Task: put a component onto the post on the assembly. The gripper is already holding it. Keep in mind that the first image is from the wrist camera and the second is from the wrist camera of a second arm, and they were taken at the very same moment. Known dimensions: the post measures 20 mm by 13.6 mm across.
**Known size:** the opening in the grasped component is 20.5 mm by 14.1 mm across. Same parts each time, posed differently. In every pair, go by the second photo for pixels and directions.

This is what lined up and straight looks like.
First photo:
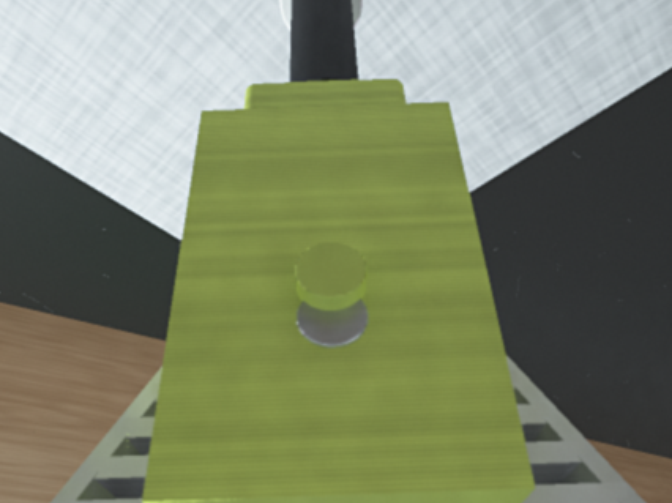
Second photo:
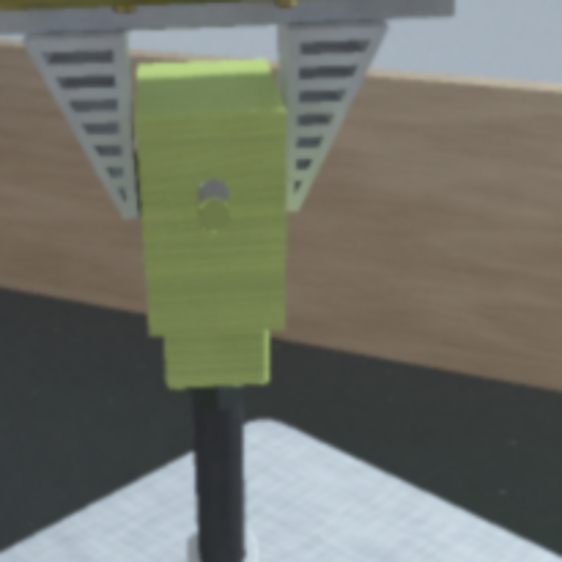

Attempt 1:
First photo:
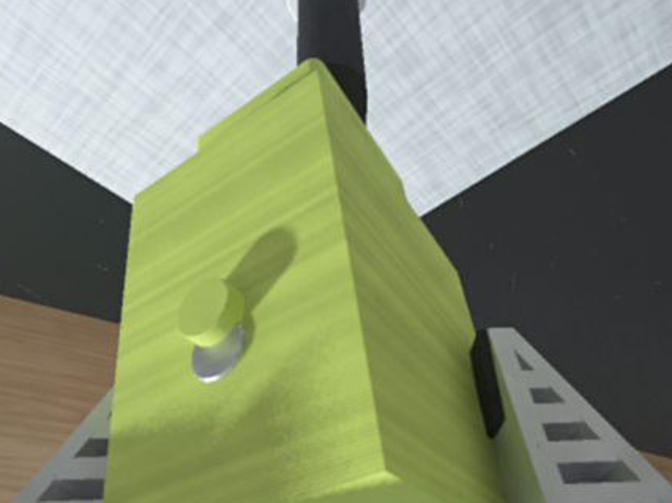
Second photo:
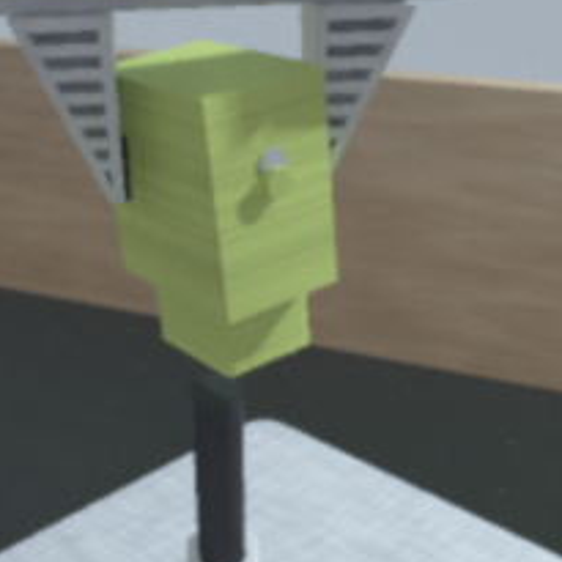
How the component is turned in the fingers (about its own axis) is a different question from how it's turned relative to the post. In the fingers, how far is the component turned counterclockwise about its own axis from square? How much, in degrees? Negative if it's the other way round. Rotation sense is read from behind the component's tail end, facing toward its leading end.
31
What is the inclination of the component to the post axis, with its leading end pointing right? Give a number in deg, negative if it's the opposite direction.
5
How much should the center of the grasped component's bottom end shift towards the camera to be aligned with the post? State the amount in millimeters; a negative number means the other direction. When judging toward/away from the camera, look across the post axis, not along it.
0.3
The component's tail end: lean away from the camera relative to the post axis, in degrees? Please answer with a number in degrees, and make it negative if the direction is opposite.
0
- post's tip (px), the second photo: (216, 391)
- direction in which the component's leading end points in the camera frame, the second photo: [0.11, 0.86, 0.51]

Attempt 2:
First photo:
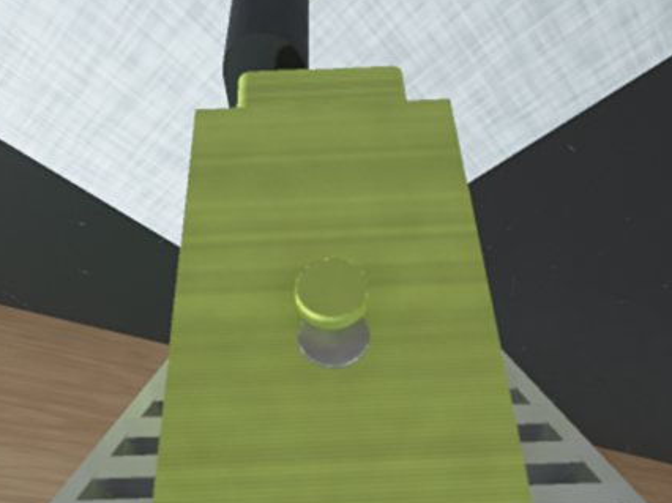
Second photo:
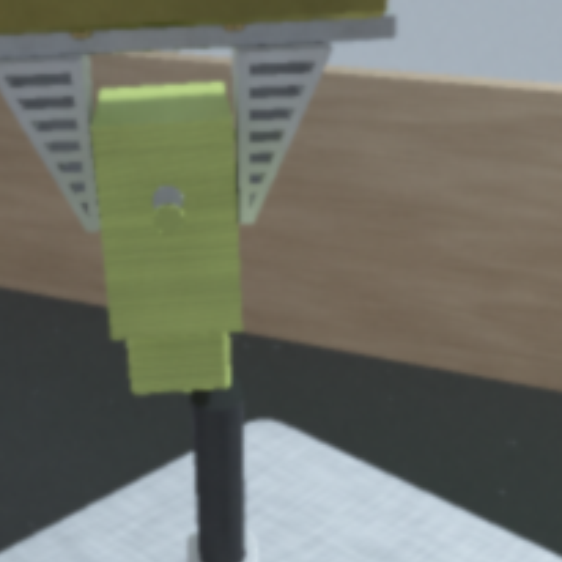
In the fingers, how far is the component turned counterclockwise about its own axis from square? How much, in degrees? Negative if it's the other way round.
0
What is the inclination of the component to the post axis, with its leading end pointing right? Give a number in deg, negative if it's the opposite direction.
1
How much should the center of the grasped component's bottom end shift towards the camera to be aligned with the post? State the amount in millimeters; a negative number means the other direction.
8.8
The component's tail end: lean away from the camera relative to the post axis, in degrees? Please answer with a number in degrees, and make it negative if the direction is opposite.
4
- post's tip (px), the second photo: (216, 391)
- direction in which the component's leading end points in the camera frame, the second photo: [0.05, 0.90, 0.44]

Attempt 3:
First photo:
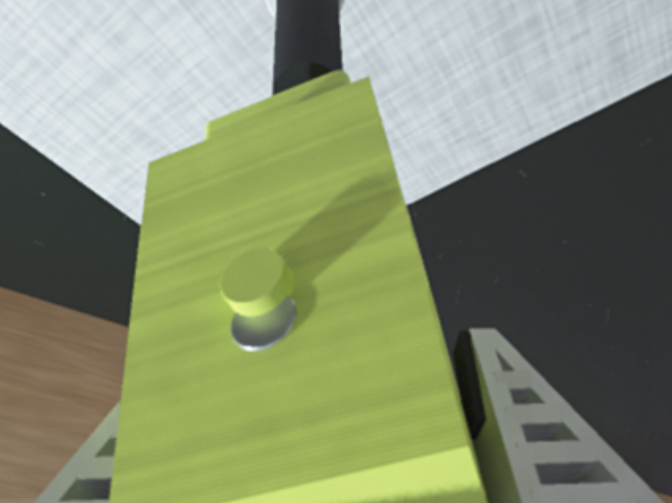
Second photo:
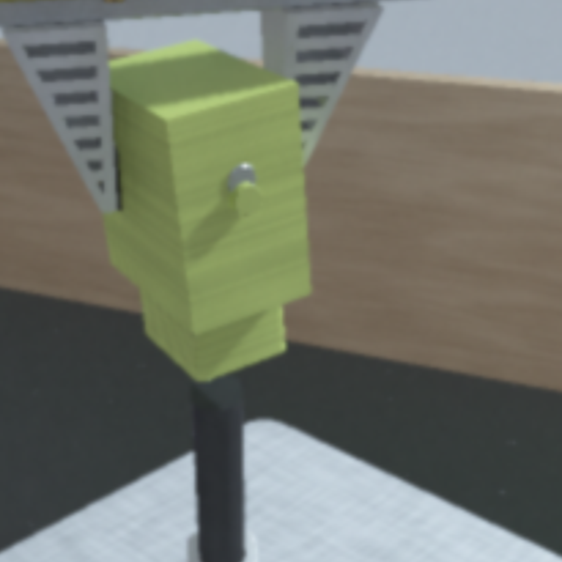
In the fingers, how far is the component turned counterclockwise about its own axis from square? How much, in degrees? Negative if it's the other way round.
17
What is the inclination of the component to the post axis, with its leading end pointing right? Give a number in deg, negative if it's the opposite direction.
4
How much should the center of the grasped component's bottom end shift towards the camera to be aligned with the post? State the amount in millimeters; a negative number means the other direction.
2.8
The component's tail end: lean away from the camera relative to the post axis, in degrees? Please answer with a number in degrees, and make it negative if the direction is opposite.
-4
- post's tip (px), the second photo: (216, 391)
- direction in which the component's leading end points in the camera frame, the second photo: [0.10, 0.82, 0.56]
